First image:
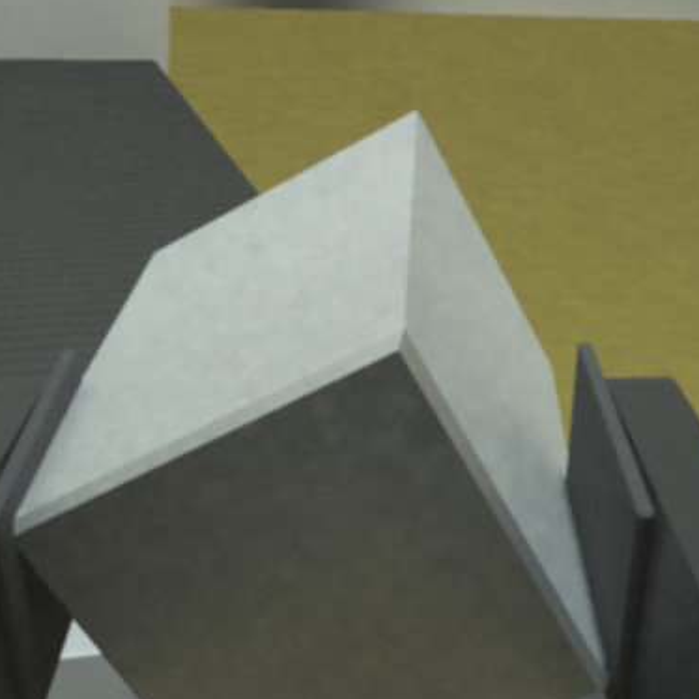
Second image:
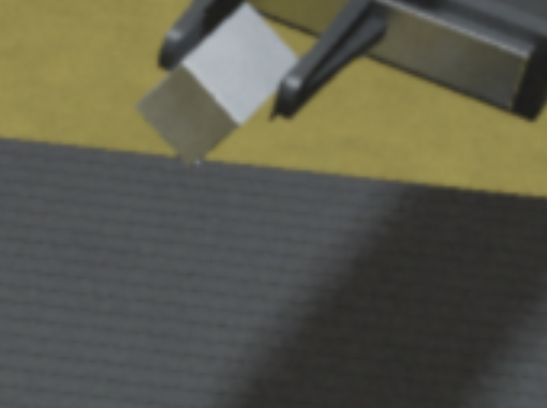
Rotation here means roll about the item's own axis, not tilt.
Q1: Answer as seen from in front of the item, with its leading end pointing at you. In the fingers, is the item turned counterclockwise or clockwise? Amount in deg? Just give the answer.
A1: Clockwise, 29°
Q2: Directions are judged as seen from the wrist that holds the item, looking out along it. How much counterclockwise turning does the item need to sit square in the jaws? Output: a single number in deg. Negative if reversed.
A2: -29
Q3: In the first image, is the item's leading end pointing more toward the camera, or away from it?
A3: Away
